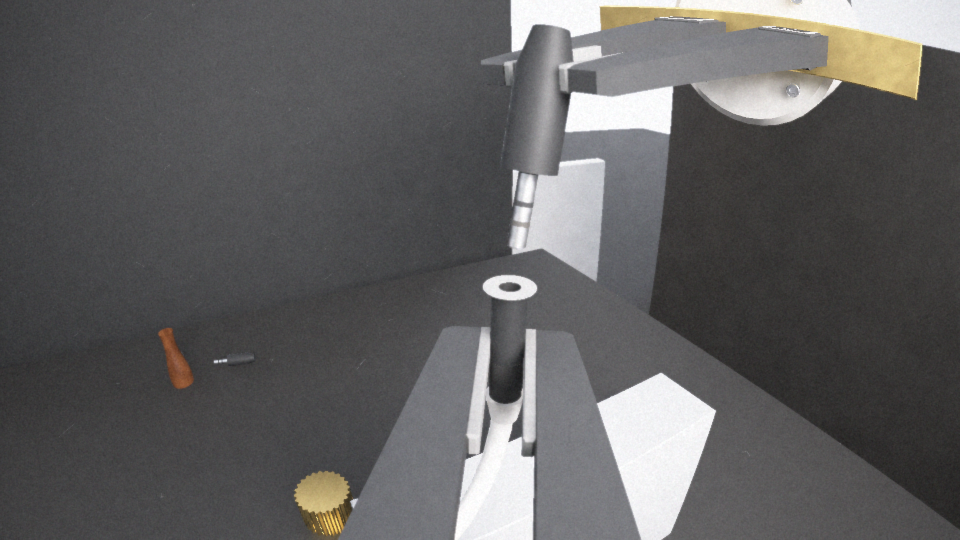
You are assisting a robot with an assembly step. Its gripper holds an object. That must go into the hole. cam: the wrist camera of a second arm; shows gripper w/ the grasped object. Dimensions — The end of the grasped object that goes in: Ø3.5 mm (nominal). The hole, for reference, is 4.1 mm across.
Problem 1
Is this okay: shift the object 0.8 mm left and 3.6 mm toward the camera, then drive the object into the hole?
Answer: Not yet. Tilt the object's back end 7° left and 8° toward the camera, pivoting on its leading end. Then make that move, and guide it straight in.
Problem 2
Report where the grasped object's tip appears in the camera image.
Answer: (515, 248)
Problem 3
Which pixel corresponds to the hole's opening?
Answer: (509, 287)
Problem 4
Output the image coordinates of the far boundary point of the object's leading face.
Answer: (515, 246)
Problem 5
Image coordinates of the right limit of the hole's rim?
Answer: (521, 287)
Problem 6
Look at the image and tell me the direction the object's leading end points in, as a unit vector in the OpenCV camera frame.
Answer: [-0.14, 0.94, 0.32]
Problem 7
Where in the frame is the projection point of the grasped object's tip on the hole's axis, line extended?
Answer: (511, 255)
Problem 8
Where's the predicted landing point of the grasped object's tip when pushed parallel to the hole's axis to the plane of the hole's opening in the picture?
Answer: (514, 278)
